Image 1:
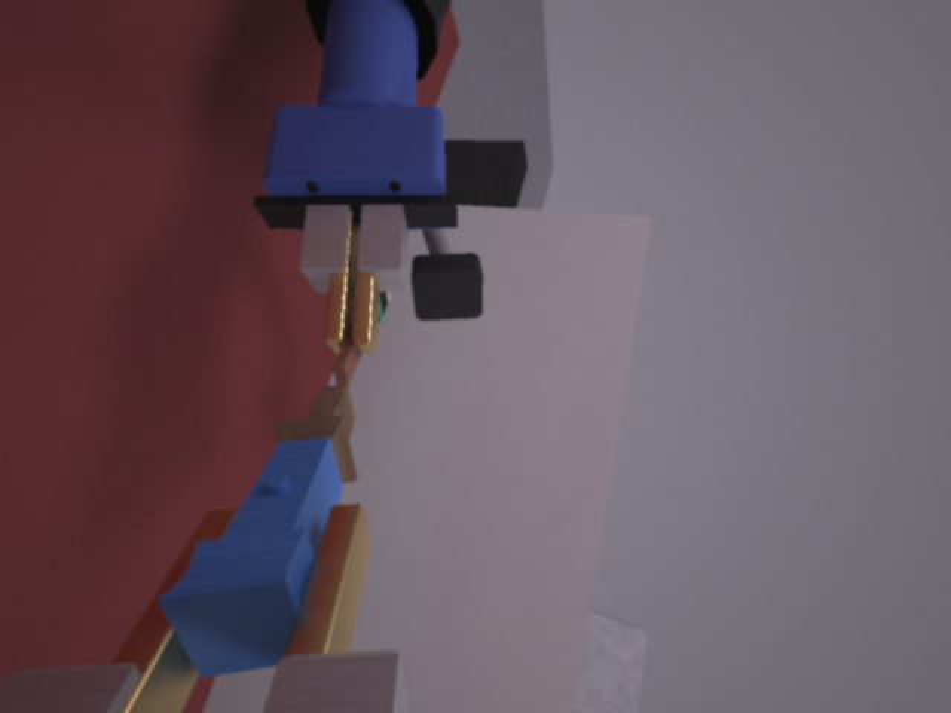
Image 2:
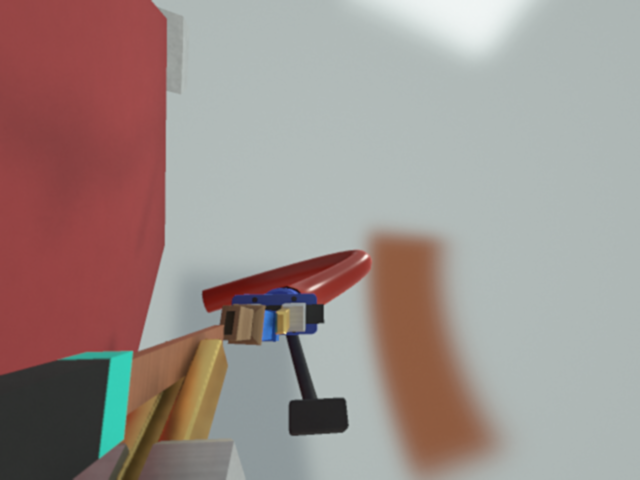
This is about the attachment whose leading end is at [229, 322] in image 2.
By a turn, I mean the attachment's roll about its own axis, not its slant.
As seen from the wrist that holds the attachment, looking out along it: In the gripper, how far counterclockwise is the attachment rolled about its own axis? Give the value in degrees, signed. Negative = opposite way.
4
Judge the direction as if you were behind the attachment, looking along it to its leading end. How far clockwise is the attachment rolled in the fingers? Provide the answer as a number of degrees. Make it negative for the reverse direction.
-4
